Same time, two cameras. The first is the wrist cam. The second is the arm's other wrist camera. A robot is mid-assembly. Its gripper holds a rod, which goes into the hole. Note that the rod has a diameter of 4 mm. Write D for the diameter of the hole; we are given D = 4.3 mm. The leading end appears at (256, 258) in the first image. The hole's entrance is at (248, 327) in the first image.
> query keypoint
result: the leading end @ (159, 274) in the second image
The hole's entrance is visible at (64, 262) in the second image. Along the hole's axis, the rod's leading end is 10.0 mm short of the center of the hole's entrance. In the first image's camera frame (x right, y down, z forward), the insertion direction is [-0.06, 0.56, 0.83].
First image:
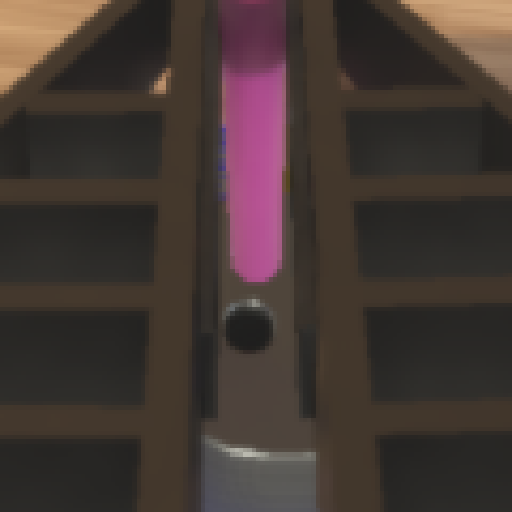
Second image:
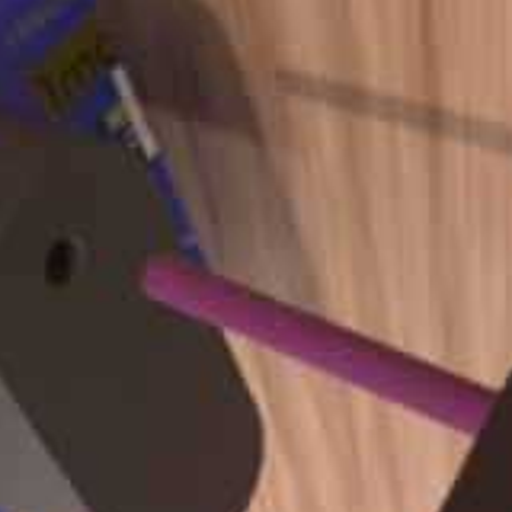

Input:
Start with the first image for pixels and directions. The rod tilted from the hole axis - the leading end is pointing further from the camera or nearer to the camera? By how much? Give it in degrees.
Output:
3° further
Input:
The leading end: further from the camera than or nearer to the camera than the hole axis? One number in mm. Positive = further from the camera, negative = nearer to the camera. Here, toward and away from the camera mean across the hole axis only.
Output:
2.5
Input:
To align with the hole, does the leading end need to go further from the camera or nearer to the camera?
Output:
Nearer
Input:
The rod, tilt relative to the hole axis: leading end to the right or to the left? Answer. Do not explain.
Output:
Right
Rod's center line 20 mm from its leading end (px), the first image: (254, 171)
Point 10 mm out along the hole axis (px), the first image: (255, 286)
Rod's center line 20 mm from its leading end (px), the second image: (325, 345)
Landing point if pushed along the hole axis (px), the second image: (81, 243)
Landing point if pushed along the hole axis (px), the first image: (249, 300)
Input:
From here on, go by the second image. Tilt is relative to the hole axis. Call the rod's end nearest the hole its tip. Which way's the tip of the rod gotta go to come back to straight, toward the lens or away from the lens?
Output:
Toward
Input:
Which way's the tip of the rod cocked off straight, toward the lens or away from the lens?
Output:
Away
